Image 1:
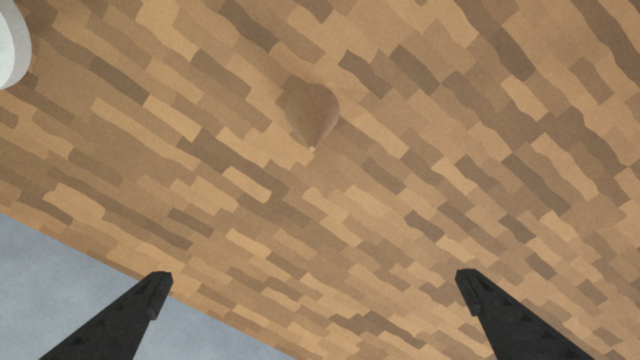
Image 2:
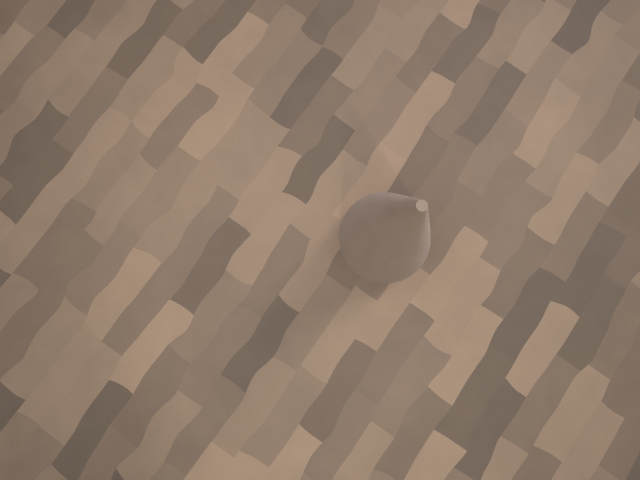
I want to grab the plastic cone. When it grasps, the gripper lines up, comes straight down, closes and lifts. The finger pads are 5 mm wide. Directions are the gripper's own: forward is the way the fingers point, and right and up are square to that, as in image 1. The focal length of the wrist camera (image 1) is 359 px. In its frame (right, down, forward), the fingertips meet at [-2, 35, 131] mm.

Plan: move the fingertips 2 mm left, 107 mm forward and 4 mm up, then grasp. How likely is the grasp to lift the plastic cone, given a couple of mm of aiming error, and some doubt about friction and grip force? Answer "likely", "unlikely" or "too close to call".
too close to call

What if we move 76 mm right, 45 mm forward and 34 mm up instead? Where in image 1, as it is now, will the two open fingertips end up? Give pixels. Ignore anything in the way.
[372, 141] and [608, 140]

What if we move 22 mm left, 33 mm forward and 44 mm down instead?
[169, 295] and [373, 293]
